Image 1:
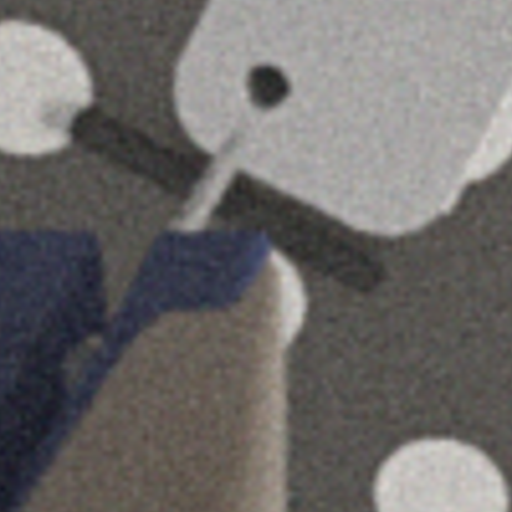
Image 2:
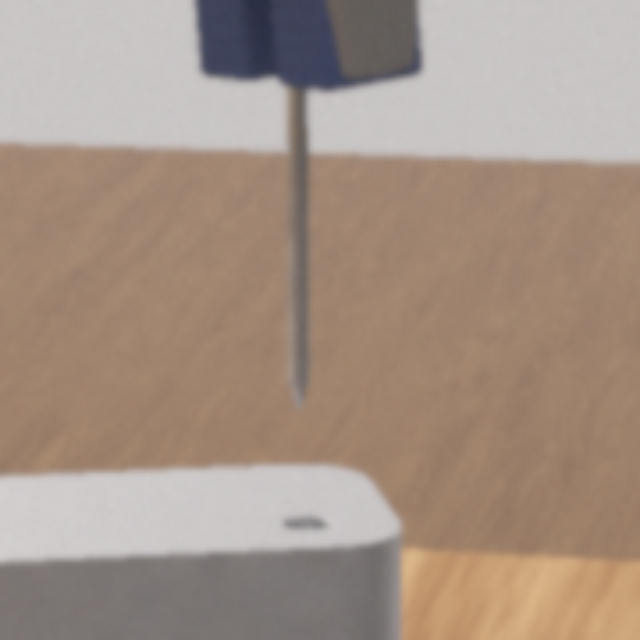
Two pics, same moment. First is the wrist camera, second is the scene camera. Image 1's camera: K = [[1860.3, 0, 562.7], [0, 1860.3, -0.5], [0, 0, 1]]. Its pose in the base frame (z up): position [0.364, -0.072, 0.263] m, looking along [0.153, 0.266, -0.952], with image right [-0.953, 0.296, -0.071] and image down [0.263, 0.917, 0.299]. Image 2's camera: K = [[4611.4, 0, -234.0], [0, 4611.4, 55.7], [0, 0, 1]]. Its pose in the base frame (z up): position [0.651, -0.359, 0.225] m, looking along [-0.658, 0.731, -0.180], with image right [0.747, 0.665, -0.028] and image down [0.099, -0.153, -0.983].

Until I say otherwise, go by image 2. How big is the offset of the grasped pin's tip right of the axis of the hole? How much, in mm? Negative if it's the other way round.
-0.5

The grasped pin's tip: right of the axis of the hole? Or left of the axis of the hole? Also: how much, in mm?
left, 0.5 mm

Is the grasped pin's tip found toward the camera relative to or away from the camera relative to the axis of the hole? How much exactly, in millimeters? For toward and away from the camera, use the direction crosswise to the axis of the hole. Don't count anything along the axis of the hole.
away, 0.5 mm

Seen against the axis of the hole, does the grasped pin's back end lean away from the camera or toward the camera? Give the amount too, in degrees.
0°
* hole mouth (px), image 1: (265, 87)
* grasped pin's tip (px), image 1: (246, 128)
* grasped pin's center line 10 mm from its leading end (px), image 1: (218, 174)
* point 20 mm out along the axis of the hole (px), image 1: (209, 173)
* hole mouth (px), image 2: (306, 523)
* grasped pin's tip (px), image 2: (299, 410)
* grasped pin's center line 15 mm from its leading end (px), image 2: (298, 247)
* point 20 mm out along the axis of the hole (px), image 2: (305, 307)
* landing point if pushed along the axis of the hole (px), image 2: (300, 521)
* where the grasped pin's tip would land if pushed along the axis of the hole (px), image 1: (273, 86)
